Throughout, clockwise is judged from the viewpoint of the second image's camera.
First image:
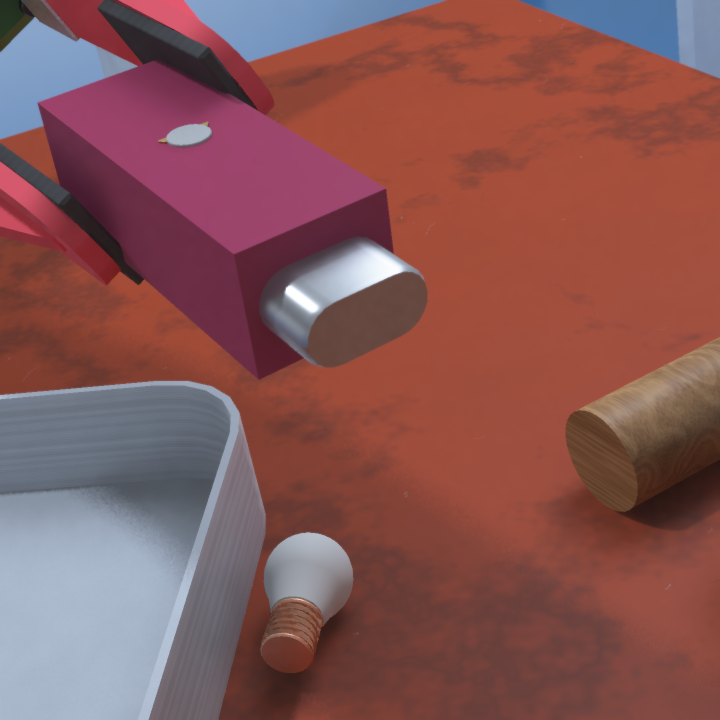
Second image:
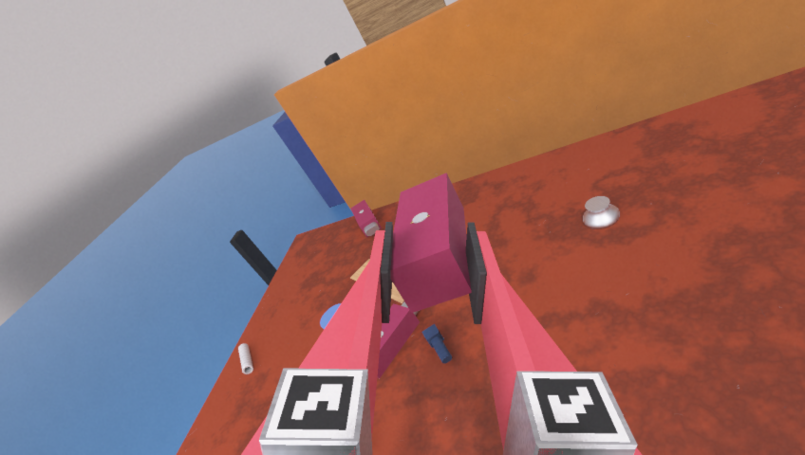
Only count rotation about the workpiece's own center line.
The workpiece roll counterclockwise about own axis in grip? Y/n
Yes
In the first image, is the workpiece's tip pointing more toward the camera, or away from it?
Toward
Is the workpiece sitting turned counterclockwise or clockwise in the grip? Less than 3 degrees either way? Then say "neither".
Counterclockwise
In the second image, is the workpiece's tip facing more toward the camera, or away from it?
Away
